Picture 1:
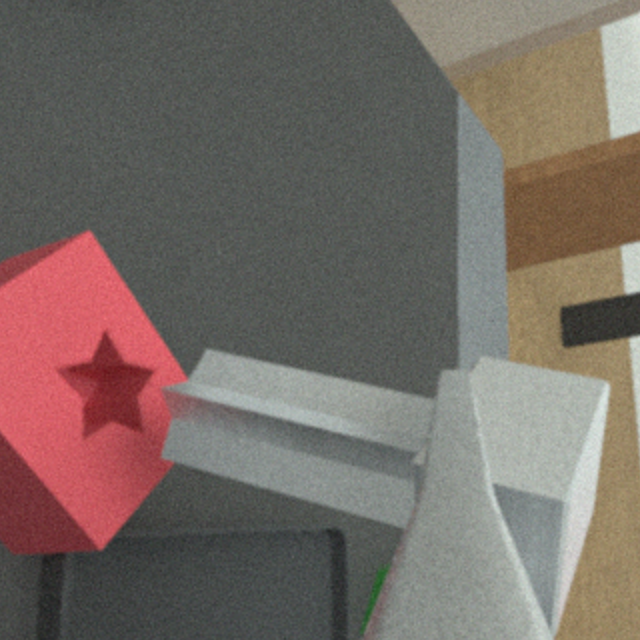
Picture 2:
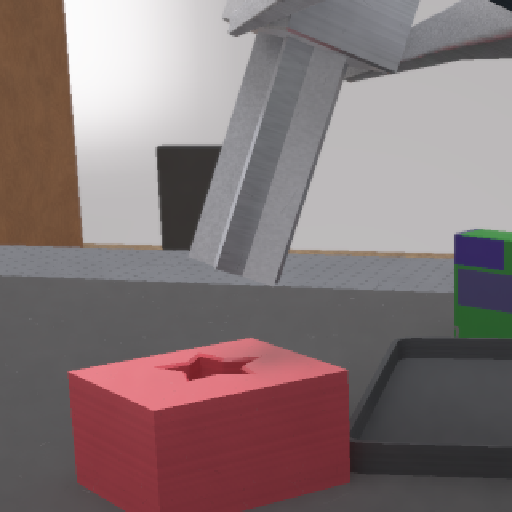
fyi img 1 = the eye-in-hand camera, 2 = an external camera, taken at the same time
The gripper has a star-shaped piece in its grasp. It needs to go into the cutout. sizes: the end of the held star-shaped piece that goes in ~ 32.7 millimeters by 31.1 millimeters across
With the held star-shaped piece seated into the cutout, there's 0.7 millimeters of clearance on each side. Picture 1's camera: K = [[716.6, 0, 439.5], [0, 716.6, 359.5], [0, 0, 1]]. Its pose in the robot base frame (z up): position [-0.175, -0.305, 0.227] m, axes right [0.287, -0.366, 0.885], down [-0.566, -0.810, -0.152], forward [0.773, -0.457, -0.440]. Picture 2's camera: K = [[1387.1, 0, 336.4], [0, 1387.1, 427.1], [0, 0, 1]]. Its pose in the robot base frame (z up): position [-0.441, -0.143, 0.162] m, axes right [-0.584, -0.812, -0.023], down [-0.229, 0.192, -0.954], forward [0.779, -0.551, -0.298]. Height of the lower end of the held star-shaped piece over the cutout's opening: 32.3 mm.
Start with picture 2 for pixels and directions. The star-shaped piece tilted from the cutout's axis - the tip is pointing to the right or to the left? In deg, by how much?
Left, 20.1 deg
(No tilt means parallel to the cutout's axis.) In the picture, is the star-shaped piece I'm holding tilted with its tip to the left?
Yes
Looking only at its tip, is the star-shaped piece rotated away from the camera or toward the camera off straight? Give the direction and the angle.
Toward the camera, 6.3°
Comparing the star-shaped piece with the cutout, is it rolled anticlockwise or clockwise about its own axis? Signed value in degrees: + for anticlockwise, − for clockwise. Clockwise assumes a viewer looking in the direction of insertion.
-3.3
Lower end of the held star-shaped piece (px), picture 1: (194, 408)
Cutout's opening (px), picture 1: (112, 388)
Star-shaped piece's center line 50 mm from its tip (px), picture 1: (350, 447)
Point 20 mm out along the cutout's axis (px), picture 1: (159, 379)
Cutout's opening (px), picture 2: (211, 366)
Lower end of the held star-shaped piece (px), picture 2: (236, 272)
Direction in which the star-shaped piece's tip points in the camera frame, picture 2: [-0.31, 0.94, 0.15]
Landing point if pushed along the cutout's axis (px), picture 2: (240, 365)
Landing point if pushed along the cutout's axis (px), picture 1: (117, 421)
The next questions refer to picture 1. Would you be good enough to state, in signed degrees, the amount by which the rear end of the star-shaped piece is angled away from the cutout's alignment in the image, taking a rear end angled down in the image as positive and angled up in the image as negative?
+20.2°
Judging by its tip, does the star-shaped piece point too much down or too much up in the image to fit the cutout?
up
